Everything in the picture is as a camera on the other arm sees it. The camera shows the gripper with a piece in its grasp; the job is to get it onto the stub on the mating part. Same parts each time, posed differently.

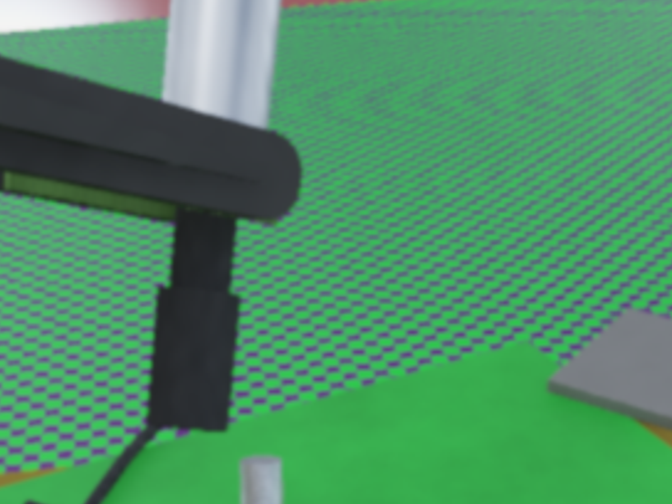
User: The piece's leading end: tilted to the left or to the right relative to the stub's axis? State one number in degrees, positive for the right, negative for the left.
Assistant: -8
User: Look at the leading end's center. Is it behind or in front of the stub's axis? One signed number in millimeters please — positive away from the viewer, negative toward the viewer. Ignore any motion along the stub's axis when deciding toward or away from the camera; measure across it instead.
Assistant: 19
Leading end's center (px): (186, 427)
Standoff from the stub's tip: 2 mm

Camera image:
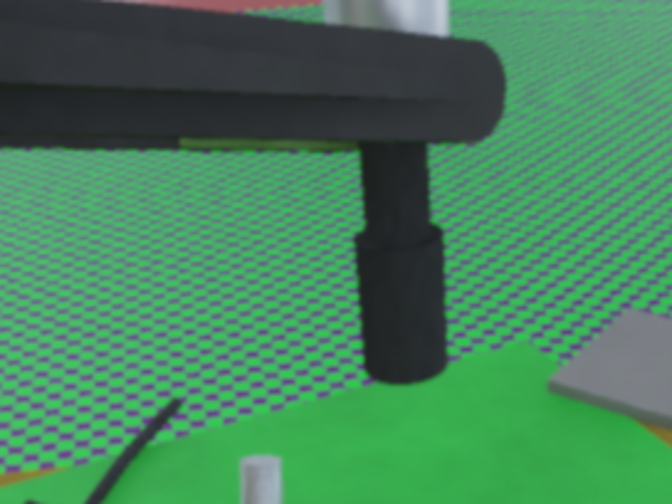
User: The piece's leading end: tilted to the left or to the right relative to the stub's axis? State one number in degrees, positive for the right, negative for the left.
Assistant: 5
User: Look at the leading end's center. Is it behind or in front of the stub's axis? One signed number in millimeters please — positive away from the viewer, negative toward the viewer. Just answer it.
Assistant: 21
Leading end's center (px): (405, 367)
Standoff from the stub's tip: 12 mm

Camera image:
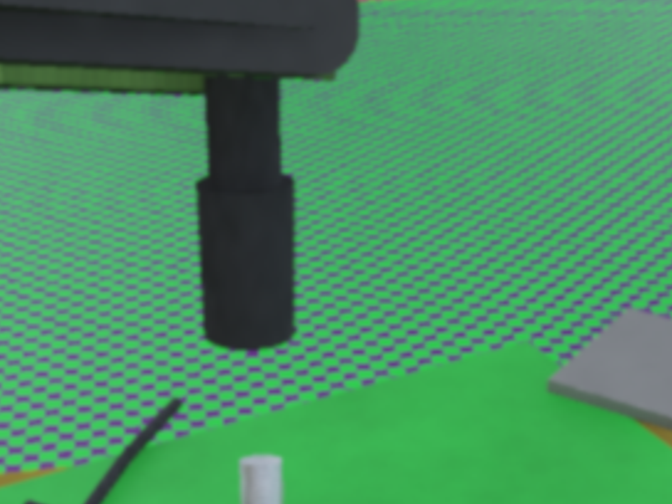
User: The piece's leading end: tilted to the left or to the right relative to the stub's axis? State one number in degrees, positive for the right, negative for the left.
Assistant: 0
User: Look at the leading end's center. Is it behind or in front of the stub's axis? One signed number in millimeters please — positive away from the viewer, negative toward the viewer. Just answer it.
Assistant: 2
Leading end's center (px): (249, 334)
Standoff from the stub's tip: 20 mm

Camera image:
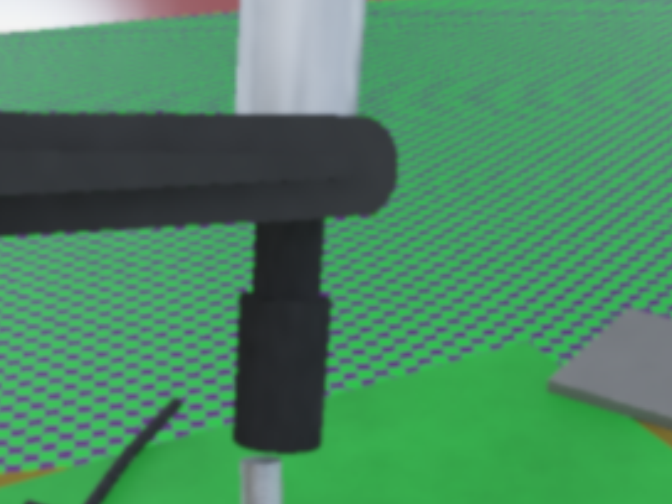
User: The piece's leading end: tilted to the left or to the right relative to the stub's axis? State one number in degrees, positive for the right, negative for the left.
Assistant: -5
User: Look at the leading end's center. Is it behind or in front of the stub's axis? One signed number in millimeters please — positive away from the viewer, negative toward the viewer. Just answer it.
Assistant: 2
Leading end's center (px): (276, 443)
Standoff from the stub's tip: 2 mm

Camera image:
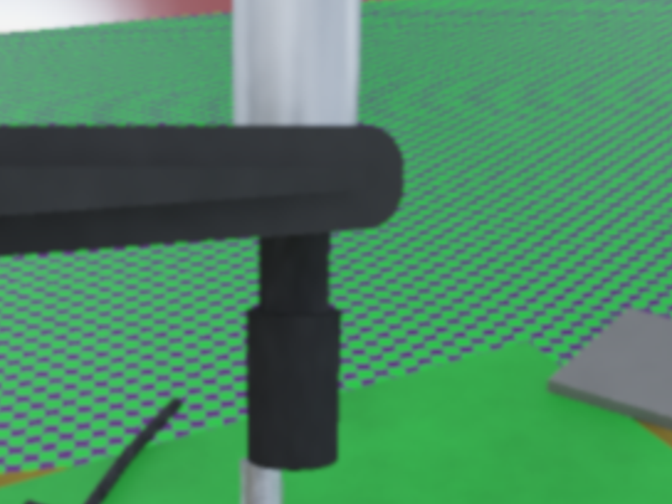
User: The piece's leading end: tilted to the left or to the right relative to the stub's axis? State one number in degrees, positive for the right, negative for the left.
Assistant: -2
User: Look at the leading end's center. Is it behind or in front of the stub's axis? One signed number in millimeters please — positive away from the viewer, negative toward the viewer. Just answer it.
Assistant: -3
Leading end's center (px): (292, 460)
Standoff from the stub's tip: 0 mm

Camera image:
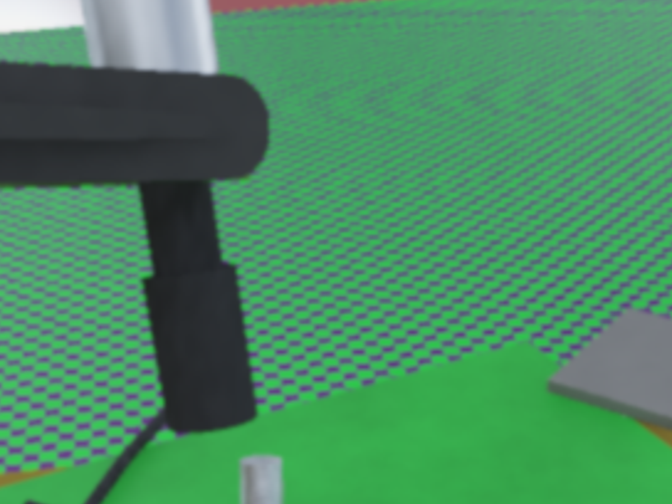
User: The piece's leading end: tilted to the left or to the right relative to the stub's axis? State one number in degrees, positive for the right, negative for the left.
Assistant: 7
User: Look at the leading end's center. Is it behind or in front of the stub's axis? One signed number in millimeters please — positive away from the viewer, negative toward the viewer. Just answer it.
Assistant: -2
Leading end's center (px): (213, 422)
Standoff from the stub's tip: 7 mm
